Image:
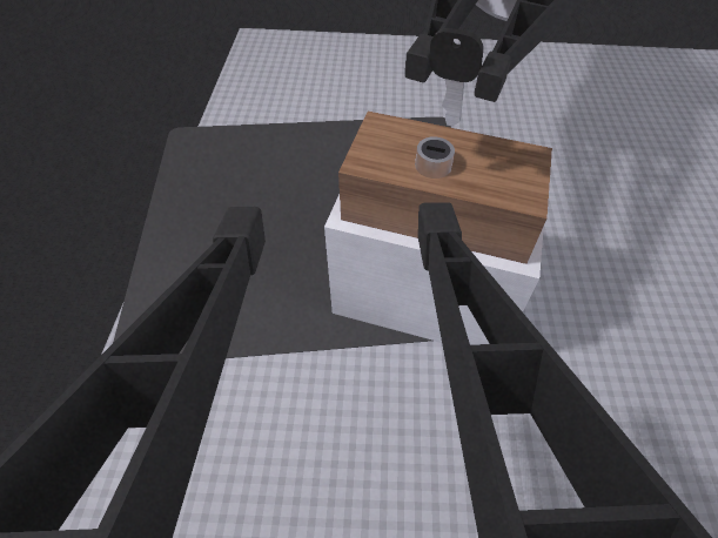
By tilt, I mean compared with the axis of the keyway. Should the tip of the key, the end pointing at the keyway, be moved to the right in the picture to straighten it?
No
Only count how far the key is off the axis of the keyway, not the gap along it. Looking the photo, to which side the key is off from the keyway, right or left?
Right
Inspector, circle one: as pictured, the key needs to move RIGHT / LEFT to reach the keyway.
Left
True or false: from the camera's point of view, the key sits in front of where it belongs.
True
